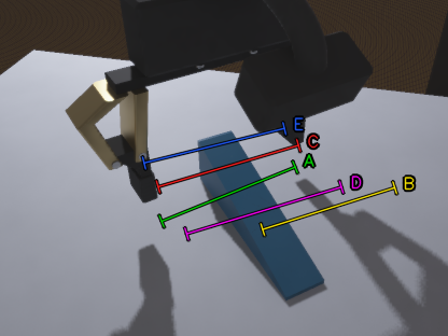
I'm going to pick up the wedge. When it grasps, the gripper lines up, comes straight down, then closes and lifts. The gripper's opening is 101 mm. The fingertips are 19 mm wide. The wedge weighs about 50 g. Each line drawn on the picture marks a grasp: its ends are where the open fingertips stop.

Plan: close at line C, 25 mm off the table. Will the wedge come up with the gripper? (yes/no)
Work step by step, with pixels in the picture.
Open fingertips: (158, 186) and (298, 145)
Way in: clear.
The fingers overlap it by 5 mm from their tips.
Width at the pads: 25 mm
Once gripped, the pads press on it head-on.
Weight: about 50 g
Center of mass: (243, 196), 18 mm horizontally from the middle of where it's gripped
The pads can hold that.
Answer: yes
